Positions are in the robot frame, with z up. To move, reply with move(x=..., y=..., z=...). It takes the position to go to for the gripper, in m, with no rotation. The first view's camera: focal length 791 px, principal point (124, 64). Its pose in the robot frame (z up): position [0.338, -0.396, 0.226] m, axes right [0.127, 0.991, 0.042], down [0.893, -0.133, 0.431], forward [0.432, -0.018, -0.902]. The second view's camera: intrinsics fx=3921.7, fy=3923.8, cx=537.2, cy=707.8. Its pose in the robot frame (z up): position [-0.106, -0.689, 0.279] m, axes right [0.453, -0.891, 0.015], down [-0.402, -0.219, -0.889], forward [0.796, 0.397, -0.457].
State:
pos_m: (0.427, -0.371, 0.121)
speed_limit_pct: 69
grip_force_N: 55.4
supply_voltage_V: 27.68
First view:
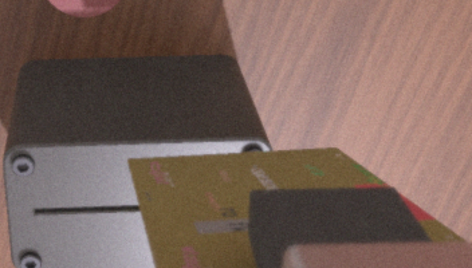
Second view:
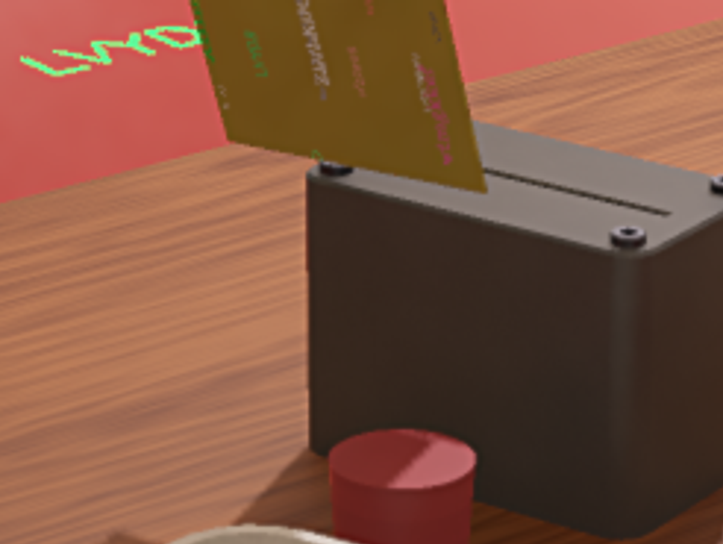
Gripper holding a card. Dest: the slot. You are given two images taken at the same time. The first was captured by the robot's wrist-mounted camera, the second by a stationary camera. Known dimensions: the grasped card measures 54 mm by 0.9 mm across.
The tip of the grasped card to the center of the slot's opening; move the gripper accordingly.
move(x=0.442, y=-0.397, z=0.118)
